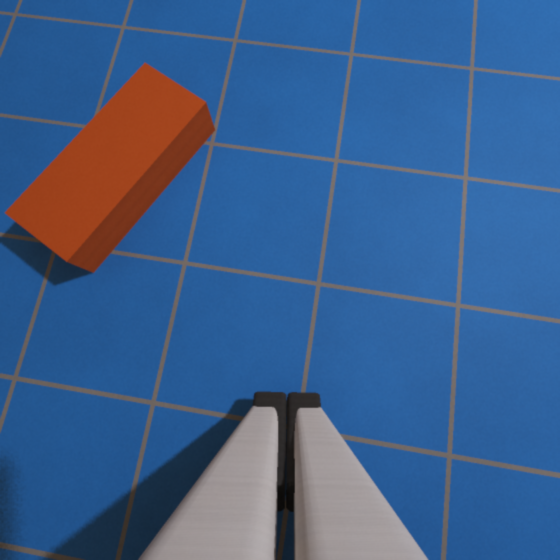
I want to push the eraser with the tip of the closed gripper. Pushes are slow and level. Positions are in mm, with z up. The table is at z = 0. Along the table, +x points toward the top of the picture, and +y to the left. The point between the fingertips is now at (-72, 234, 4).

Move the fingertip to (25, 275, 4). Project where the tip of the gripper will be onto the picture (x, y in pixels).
(157, 85)

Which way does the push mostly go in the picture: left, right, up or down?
up

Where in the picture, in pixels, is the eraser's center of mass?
(119, 167)

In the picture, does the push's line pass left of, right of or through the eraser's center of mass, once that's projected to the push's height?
Right of it

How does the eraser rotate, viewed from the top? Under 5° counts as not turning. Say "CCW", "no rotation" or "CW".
CCW

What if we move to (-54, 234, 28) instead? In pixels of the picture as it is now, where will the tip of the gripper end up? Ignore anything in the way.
(286, 330)
